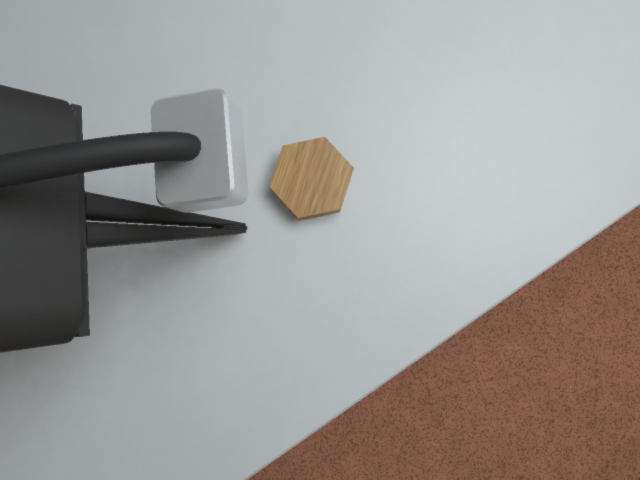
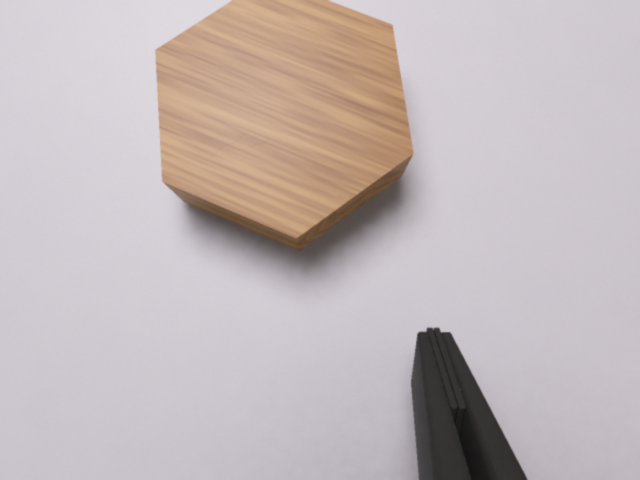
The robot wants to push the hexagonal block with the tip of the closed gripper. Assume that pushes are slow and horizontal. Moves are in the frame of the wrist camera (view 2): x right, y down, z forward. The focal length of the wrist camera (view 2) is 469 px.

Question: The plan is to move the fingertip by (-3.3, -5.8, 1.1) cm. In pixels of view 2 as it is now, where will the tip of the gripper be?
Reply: (287, 112)

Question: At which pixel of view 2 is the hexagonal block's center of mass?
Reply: (284, 116)

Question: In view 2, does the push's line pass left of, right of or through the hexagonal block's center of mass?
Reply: Through it

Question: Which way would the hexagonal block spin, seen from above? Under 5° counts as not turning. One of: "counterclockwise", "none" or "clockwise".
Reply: none

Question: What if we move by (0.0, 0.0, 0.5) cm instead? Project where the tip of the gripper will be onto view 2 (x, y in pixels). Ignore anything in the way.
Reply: (423, 348)

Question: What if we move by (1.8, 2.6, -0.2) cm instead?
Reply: (511, 474)

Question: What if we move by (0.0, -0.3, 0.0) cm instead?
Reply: (429, 342)
